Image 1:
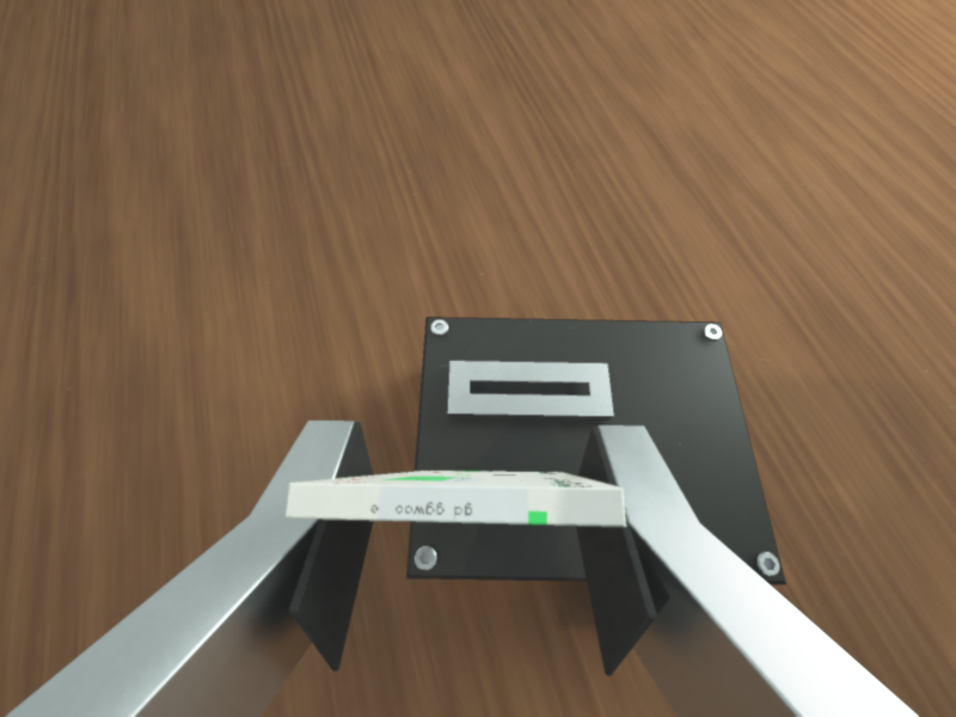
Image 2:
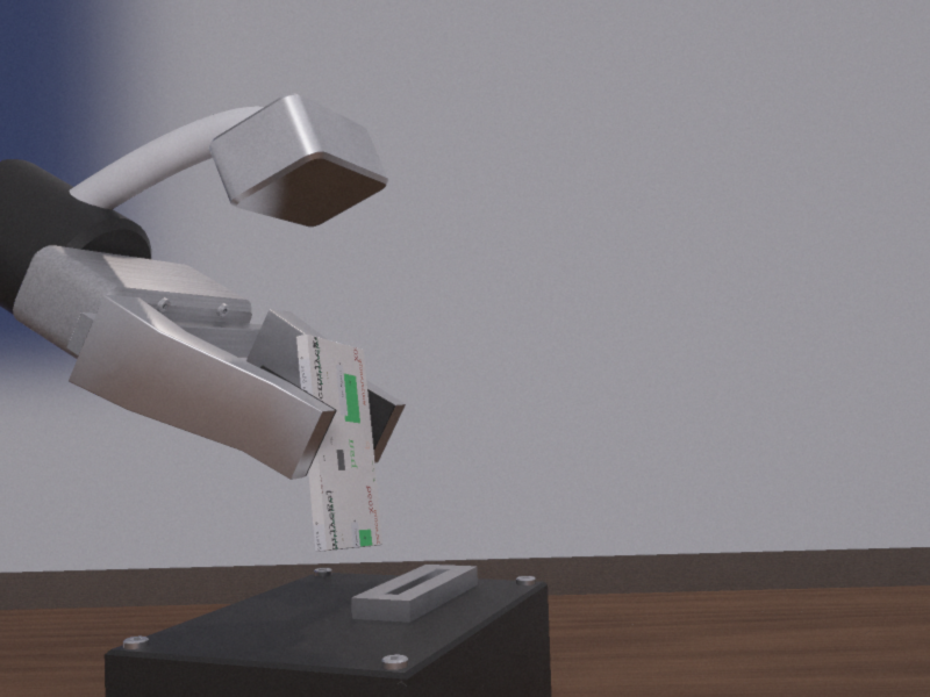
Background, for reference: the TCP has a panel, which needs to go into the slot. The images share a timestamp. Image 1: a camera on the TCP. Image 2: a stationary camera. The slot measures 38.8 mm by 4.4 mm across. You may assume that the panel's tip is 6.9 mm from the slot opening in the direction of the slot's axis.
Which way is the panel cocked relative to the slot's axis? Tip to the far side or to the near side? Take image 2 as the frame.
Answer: near side
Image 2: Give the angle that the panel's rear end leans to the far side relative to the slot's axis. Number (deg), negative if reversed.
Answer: 9
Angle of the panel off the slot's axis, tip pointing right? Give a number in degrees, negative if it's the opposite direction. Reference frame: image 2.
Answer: 4
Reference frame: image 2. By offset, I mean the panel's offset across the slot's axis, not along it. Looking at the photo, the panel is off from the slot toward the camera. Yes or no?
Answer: No
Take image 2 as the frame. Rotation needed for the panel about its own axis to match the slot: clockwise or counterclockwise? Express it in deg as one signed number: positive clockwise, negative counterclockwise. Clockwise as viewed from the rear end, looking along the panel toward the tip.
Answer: 0
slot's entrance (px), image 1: (529, 387)
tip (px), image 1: (492, 478)
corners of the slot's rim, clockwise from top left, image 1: (469, 380), (589, 382), (590, 395), (469, 393)
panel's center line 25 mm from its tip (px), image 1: (483, 483)
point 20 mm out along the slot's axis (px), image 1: (539, 365)
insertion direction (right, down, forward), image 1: [-0.01, 0.38, 0.92]
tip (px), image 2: (350, 548)
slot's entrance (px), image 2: (418, 580)
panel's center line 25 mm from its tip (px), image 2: (343, 470)
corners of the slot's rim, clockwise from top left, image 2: (383, 593), (437, 568), (449, 569), (397, 594)
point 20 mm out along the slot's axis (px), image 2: (416, 513)
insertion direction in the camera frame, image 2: [0.03, 1.00, -0.03]
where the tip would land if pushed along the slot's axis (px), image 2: (351, 569)
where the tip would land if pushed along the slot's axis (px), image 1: (491, 481)
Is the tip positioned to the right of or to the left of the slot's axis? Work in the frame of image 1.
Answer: left
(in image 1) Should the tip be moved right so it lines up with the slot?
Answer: yes
